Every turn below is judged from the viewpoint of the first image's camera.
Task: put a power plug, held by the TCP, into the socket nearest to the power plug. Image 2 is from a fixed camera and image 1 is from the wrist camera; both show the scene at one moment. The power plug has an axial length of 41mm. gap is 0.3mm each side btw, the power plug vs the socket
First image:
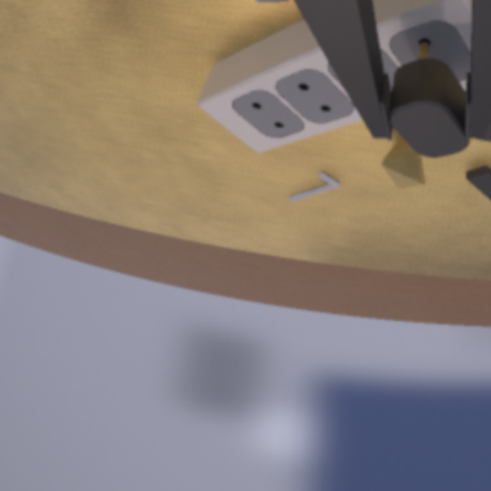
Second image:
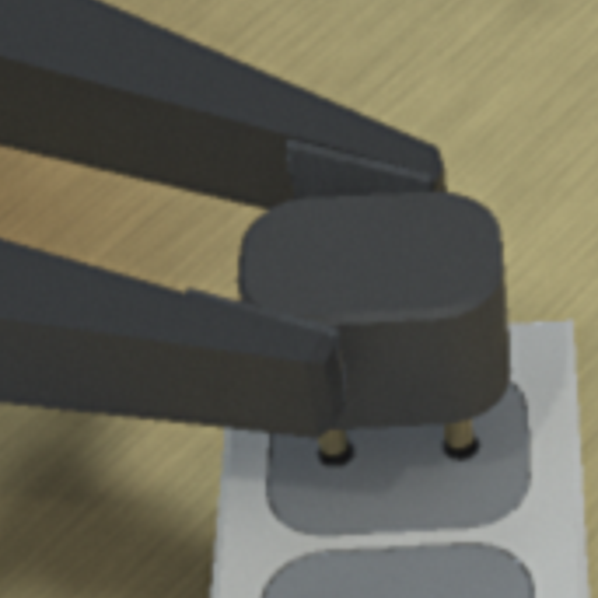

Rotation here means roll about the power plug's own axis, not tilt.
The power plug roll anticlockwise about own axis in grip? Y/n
Yes
